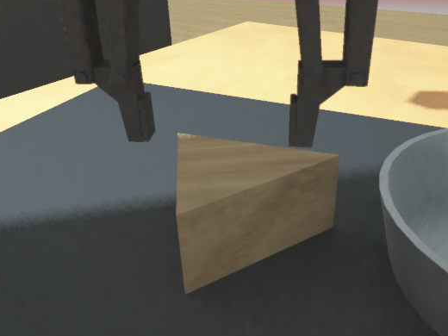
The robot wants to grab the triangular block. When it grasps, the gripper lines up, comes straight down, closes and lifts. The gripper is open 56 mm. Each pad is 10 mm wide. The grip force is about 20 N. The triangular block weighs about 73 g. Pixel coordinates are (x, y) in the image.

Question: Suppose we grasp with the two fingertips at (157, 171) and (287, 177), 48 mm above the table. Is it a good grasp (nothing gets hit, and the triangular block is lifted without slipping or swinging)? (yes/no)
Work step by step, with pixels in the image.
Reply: Way in: clear.
Between the pads: nothing. They close 5 mm short of it.
Answer: no
